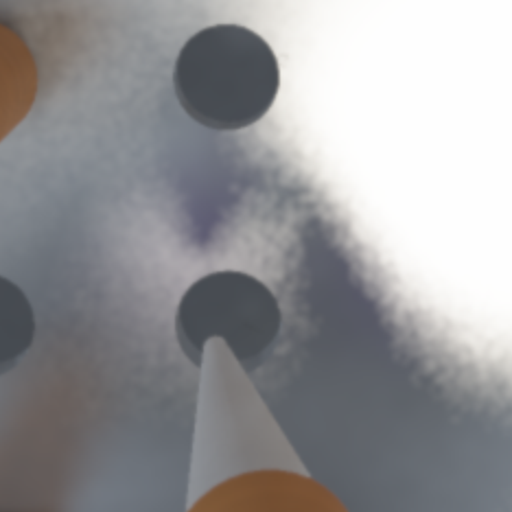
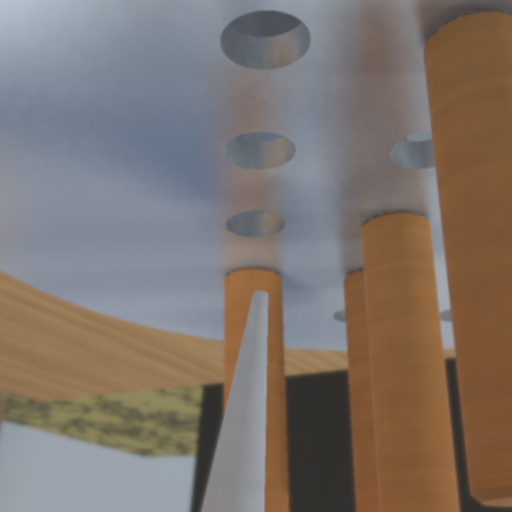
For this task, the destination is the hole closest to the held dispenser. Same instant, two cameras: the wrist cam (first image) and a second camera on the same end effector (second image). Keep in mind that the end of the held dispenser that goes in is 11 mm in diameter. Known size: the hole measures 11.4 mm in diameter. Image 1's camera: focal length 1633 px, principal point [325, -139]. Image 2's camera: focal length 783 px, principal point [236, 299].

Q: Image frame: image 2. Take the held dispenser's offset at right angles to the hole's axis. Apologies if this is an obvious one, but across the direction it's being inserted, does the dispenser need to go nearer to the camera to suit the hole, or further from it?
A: nearer
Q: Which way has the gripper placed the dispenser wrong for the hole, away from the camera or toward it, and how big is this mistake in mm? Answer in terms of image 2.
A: Away from the camera, 4.3 mm.
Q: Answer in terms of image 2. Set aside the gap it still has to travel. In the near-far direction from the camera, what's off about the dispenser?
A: It's too far from the camera.
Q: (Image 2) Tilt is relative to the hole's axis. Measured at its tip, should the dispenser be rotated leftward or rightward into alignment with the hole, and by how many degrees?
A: Leftward, 8°
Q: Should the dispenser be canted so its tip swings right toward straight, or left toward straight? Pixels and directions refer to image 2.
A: Left
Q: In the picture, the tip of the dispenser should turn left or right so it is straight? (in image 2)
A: left
